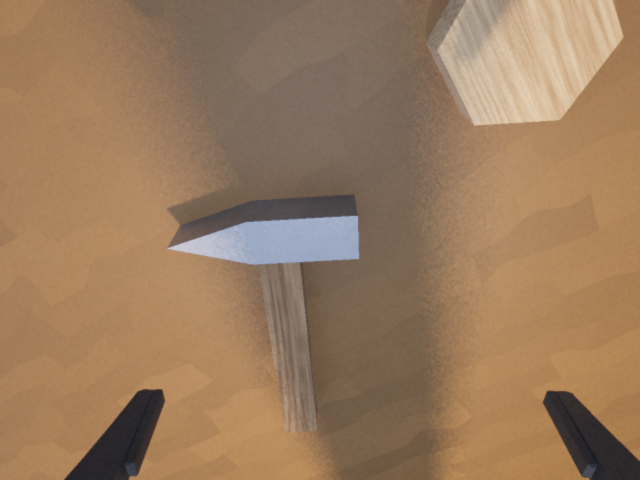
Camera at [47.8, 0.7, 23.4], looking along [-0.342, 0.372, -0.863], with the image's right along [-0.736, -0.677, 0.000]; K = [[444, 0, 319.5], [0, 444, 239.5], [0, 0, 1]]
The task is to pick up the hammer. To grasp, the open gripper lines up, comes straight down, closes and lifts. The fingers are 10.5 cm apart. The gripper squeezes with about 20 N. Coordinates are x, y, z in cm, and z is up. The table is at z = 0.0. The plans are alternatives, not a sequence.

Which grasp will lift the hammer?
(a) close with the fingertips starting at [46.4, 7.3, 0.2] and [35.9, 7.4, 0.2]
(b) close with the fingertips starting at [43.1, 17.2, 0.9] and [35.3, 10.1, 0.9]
(b)
